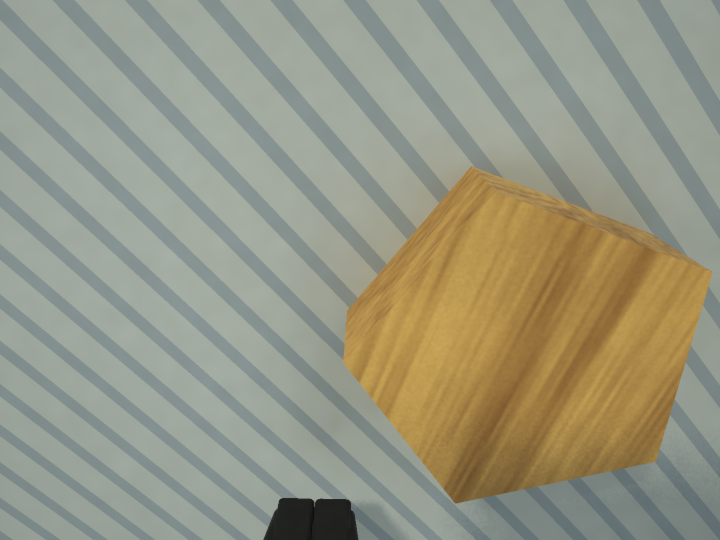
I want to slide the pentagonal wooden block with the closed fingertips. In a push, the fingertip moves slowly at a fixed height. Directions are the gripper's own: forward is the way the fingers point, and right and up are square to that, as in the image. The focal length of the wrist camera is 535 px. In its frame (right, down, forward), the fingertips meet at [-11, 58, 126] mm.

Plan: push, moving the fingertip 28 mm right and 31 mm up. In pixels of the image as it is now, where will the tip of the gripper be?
[445, 407]

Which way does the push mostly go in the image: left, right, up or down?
right

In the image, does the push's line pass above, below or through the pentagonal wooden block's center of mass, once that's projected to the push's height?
Through it

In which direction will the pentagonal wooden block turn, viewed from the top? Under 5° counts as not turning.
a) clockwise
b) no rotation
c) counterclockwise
b
